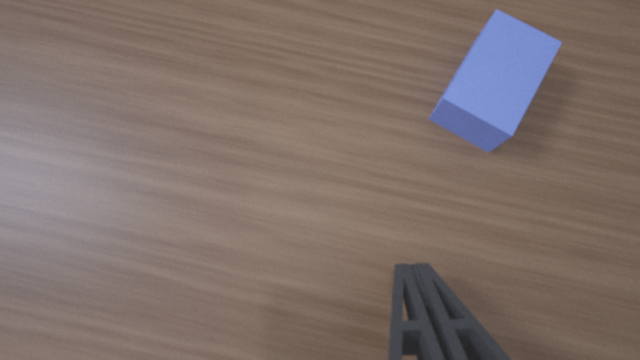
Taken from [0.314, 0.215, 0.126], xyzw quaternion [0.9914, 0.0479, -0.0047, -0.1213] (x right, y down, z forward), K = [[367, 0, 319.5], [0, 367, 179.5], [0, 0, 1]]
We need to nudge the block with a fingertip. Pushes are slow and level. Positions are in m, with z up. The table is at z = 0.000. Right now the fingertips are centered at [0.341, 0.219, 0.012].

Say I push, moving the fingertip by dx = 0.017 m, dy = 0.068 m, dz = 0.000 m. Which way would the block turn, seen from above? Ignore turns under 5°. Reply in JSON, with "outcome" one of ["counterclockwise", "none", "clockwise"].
{"outcome": "clockwise"}

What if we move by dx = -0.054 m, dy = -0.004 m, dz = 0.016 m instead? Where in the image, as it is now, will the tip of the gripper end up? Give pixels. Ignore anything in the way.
[219, 262]
